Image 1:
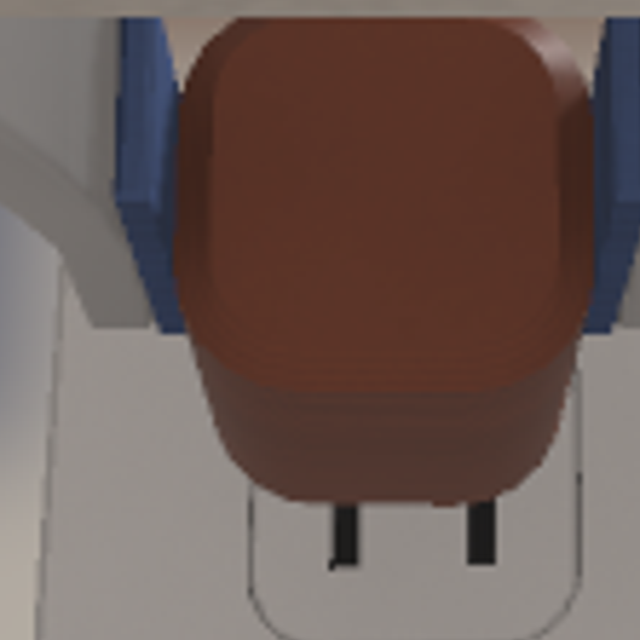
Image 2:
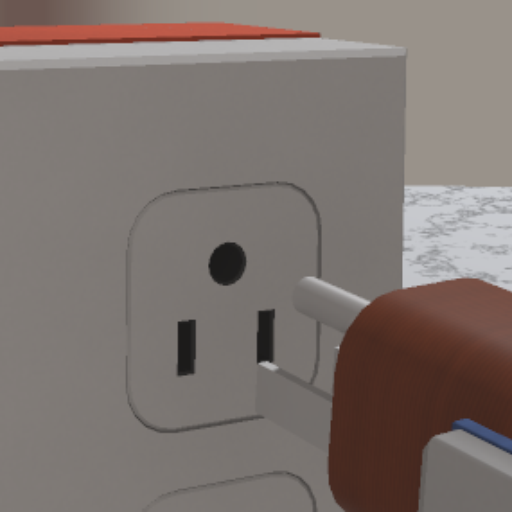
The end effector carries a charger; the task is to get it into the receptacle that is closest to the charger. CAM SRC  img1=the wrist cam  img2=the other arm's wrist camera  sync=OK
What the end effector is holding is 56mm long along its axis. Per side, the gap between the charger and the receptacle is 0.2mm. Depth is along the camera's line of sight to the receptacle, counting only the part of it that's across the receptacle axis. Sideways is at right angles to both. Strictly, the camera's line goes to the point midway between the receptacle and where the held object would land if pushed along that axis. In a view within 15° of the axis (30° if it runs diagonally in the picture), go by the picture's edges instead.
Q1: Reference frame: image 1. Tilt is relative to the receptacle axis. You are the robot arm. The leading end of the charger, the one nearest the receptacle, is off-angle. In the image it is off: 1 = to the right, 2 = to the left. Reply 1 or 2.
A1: 2
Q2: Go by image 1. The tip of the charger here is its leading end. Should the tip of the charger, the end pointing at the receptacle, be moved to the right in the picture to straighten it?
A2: Yes
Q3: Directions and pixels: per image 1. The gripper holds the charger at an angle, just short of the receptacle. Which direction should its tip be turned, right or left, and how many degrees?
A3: Right, 5 degrees
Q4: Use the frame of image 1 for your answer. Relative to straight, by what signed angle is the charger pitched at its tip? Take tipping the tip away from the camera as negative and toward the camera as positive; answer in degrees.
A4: -7°
